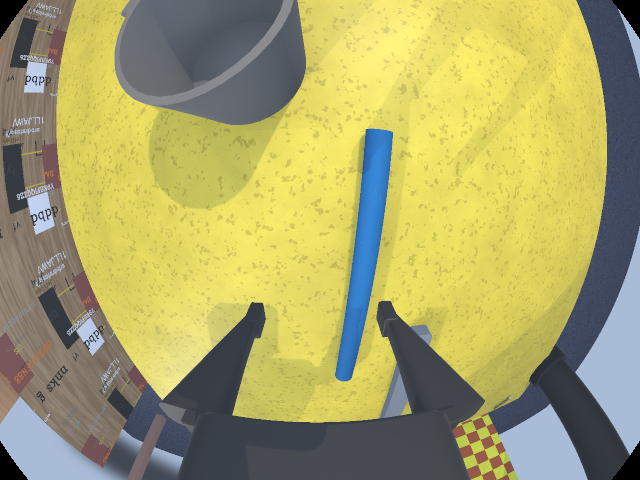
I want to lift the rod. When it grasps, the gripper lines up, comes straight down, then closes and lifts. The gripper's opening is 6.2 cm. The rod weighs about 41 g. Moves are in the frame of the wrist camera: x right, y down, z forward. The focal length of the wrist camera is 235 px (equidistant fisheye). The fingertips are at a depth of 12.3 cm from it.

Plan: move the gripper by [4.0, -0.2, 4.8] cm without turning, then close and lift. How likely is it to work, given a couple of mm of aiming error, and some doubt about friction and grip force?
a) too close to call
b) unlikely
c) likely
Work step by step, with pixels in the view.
Open fingertips: [332, 289] and [411, 286]
Their height above the table: 0.3 cm
Way in: clear.
The fingers overlap it by 1.4 cm from their tips.
Width at the pads: 1.6 cm
Once gripped, the pads press on it head-on.
Weight: about 41 g
Center of mass: [361, 285], 0.7 cm horizontally from the middle of where it's gripped
The pads can hold that.
Answer: c
